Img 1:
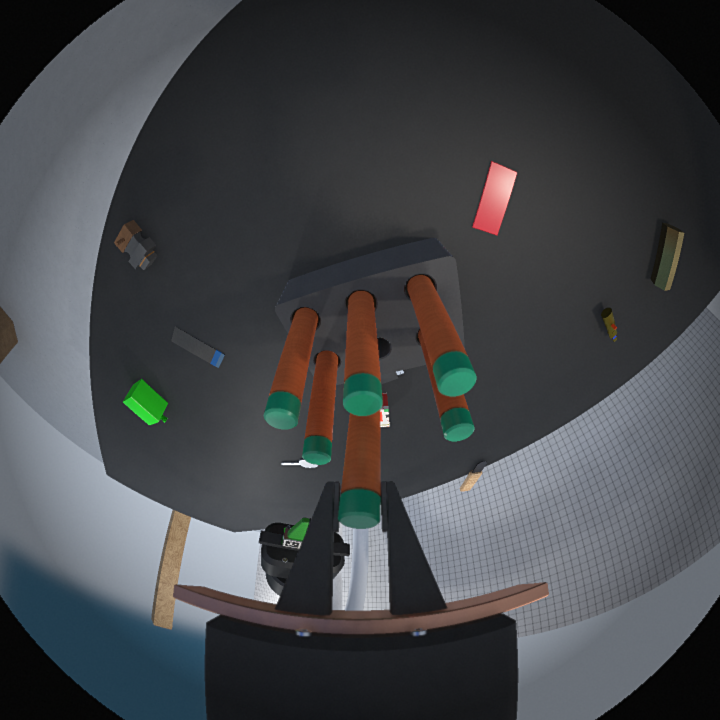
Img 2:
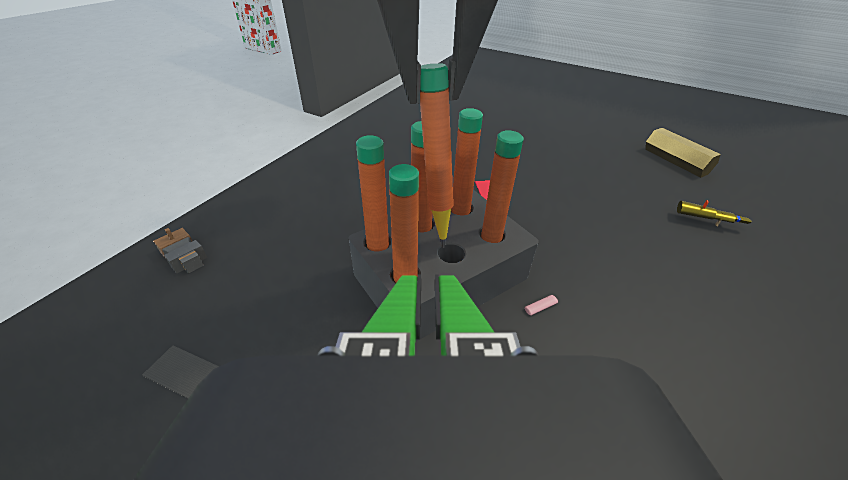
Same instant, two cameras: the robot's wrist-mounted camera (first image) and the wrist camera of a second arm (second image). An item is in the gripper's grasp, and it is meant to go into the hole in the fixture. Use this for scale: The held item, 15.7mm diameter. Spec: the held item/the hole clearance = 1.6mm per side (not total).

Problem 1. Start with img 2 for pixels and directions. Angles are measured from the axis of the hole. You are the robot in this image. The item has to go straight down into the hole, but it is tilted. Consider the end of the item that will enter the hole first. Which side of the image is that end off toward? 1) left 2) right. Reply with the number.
2
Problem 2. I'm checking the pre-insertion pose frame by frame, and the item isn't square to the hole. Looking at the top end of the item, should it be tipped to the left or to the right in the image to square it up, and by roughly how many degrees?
To the right, about 6.6°
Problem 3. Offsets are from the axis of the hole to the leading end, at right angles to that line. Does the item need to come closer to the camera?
No.
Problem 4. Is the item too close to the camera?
Yes.
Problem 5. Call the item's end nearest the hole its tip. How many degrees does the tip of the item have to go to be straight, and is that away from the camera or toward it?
7.5°, away from the camera
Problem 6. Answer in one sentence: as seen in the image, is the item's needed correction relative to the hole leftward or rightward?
Its needed correction is rightward.
